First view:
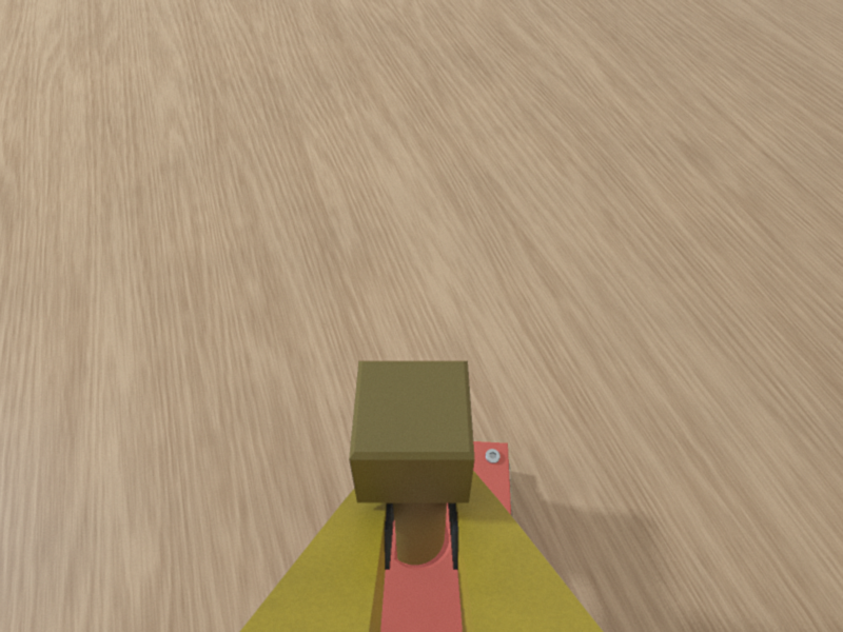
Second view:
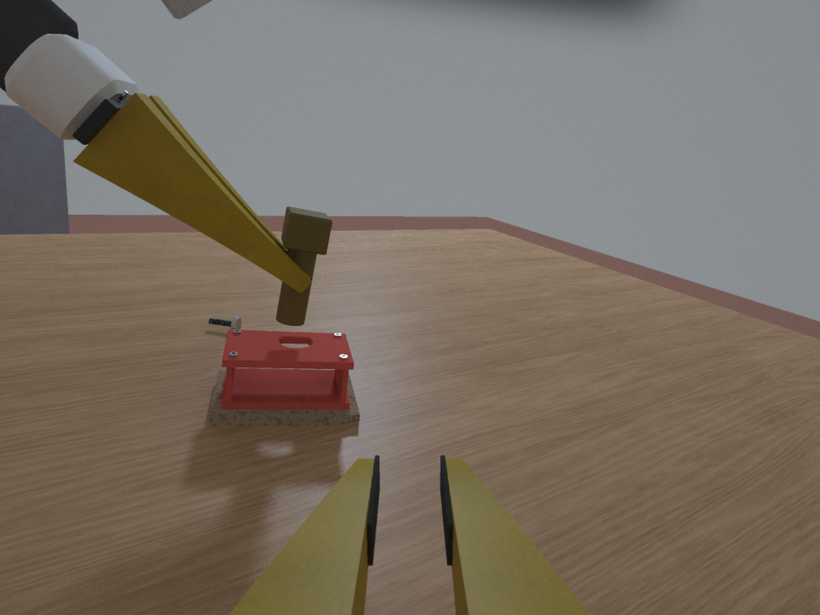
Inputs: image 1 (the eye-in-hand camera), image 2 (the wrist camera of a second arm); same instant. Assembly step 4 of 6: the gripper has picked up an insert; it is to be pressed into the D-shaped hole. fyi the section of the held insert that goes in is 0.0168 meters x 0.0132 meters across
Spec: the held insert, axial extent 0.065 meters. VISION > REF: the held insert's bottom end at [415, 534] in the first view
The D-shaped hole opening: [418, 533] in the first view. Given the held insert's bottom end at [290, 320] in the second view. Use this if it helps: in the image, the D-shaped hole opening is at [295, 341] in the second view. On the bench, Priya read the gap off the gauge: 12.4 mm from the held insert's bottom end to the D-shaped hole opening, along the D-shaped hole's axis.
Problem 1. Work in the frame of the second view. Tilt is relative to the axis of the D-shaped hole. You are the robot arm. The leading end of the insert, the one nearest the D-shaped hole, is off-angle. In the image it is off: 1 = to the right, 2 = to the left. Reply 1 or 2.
2
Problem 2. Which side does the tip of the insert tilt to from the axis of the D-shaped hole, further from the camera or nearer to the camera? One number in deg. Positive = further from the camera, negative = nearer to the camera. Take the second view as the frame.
-2
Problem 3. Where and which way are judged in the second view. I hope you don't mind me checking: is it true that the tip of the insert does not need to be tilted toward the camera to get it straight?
Yes
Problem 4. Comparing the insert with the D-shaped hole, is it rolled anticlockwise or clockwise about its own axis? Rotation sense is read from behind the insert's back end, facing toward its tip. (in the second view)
anticlockwise
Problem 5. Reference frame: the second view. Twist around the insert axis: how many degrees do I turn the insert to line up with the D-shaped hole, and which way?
3°, clockwise
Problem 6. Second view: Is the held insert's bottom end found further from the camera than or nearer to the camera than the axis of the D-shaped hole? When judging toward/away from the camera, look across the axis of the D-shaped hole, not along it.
further
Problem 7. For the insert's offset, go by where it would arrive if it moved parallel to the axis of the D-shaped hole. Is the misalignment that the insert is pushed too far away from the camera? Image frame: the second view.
Yes
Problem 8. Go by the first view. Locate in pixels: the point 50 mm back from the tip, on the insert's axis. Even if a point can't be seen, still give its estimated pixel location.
[413, 443]
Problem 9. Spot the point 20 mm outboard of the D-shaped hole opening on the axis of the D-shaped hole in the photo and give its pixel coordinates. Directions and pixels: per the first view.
[420, 512]
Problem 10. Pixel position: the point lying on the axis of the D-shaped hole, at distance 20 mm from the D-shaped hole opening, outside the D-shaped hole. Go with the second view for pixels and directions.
[297, 309]
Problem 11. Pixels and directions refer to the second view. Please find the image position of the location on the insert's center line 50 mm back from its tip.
[304, 238]
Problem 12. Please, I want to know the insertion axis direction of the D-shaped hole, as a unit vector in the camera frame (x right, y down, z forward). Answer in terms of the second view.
[-0.13, 0.94, 0.32]
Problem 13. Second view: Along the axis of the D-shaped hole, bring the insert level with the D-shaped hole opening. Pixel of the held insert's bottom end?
[288, 340]
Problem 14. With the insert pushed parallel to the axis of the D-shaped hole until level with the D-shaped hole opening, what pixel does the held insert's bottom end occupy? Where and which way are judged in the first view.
[414, 546]
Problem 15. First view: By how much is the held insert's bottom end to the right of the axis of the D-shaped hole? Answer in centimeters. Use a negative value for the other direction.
-0.10
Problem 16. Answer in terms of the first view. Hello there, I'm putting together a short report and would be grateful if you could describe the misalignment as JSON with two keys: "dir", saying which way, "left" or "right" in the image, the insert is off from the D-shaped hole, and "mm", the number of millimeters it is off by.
{"dir": "left", "mm": 1.0}
